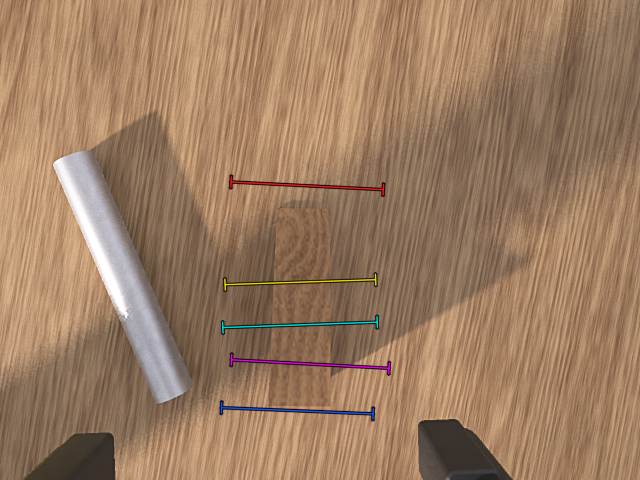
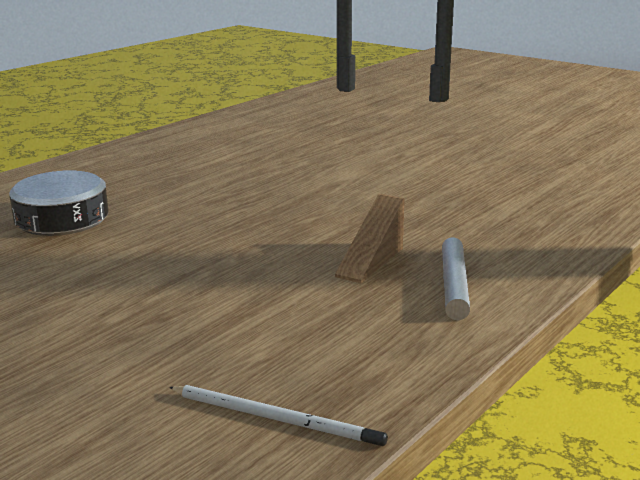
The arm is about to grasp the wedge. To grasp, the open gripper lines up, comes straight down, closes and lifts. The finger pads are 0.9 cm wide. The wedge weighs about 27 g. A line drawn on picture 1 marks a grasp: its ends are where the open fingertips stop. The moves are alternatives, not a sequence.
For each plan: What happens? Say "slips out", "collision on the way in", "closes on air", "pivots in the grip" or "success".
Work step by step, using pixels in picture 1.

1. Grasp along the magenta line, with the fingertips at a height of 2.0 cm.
Open fingertips: [231, 359] and [389, 368]
Way in: clear.
The fingers overlap it by 2.3 cm from their tips.
Width at the pads: 2.3 cm
Once gripped, the pads press on it about 5° from head-on.
Weight: about 27 g
Center of mass: [301, 325], 1.5 cm horizontally from the middle of where it's gripped
The pads can hold that.
Answer: success

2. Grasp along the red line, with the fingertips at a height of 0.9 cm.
Open fingertips: [231, 181] and [383, 189]
Way in: clear.
Between the pads: nothing. They close 1.6 cm to the side of it.
Answer: closes on air
